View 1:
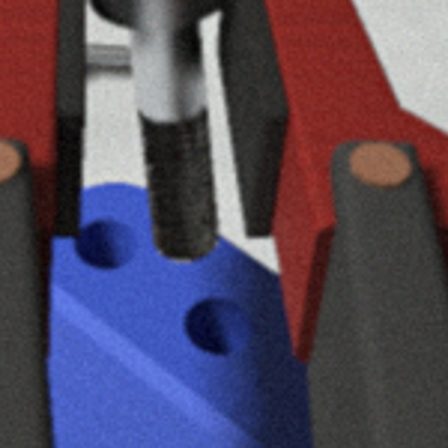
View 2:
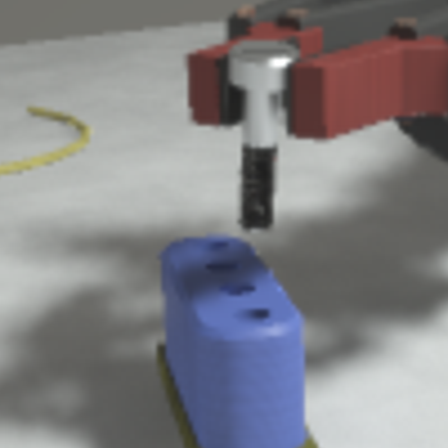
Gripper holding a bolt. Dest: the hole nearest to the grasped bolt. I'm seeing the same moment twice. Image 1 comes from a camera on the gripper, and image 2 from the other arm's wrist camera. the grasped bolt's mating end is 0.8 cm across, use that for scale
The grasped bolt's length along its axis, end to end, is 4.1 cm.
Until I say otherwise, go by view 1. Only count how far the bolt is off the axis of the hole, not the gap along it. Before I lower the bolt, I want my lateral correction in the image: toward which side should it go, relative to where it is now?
The right.
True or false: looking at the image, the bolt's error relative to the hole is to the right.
False
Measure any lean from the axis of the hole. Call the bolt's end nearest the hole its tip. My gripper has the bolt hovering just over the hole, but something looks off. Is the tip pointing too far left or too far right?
Too far right.
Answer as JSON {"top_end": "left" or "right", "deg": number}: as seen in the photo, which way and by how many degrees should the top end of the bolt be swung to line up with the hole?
{"top_end": "right", "deg": 10}
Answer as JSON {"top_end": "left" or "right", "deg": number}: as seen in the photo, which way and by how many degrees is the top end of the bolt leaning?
{"top_end": "left", "deg": 10}
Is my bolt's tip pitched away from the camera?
No.
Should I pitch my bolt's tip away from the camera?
Yes.
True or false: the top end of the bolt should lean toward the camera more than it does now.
True
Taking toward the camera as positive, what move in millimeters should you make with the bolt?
-2 mm
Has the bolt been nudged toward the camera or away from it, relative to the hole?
Toward it
